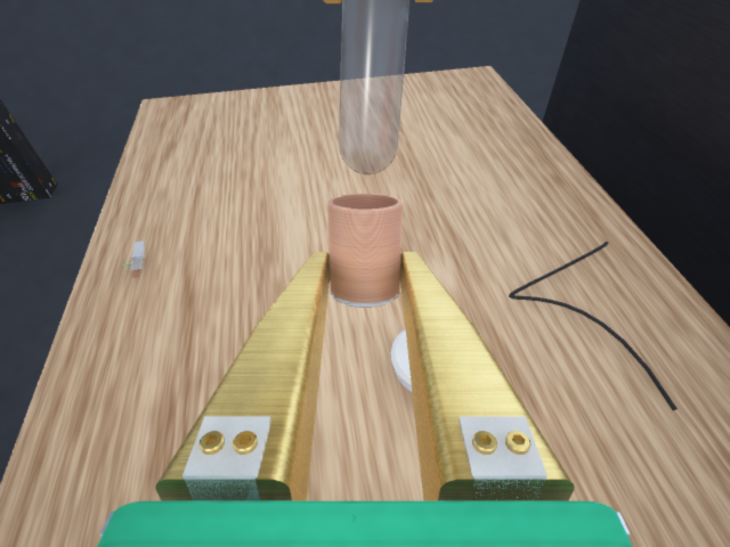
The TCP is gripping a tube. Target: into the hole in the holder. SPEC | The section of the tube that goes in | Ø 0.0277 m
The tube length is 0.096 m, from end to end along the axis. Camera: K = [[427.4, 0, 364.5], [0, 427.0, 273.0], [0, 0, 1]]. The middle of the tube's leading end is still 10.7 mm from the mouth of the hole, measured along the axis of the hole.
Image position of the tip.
(366, 173)
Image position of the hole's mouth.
(364, 201)
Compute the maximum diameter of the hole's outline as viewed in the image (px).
66 px
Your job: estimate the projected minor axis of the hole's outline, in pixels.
15 px
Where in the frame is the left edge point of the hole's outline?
(332, 201)
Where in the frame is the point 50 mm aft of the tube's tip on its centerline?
(373, 56)
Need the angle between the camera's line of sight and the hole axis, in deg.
77°
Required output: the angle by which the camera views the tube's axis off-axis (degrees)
80°
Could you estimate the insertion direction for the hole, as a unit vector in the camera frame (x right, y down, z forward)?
[0.00, 0.93, 0.38]
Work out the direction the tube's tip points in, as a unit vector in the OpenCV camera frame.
[-0.05, 0.92, 0.39]
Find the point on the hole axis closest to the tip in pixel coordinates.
(364, 177)
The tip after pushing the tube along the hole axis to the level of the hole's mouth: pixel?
(366, 196)
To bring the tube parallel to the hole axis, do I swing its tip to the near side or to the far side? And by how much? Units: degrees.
Near side, 1°
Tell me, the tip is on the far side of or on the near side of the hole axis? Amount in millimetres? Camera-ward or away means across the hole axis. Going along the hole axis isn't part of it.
Hard to tell from this view: probably between 3.0 mm to the far side and 14.0 mm to the far side. A closer look or another angle would help.
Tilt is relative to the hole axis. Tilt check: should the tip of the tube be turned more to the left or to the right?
right
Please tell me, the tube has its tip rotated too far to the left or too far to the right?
Too far to the left.
